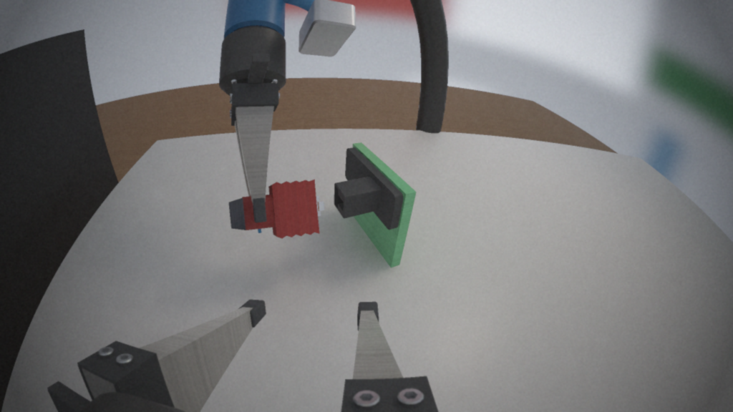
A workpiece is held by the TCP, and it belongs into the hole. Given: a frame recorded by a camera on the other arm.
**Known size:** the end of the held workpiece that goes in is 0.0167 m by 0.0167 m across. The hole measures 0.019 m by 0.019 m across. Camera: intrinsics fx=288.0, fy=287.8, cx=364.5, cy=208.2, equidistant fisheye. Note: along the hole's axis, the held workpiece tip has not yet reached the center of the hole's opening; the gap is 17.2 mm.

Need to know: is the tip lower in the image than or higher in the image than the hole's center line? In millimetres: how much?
1.0 mm lower
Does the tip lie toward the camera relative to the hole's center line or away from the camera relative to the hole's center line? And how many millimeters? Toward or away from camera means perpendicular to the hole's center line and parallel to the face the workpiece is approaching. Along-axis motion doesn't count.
Hard to tell from this view: somewhere between 13.0 mm toward and 2.0 mm toward. I'd look again from closer, or from another side.
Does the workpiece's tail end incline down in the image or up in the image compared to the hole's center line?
up
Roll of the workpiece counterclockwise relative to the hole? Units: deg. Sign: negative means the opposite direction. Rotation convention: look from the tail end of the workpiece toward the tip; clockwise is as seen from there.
34
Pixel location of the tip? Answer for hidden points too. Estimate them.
[321, 205]
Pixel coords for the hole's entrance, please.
[339, 200]
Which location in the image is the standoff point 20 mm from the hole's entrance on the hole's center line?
[316, 205]
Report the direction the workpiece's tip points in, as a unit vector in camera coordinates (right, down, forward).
[0.89, -0.10, 0.44]
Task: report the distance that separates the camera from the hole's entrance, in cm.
24.2 cm
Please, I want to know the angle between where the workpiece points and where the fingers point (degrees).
90
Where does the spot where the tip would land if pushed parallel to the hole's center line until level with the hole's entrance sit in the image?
[340, 201]
